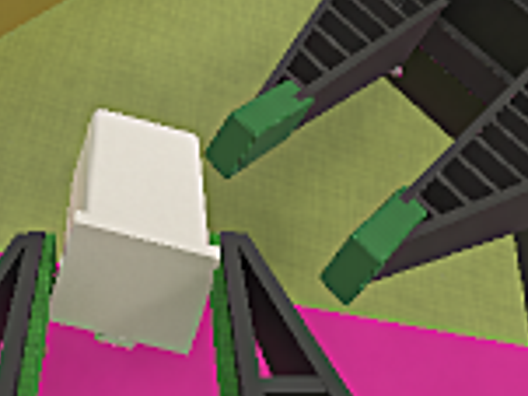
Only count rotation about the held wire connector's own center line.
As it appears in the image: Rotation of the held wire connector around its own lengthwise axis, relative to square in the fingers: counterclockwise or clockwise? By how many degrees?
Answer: Clockwise, 16 degrees
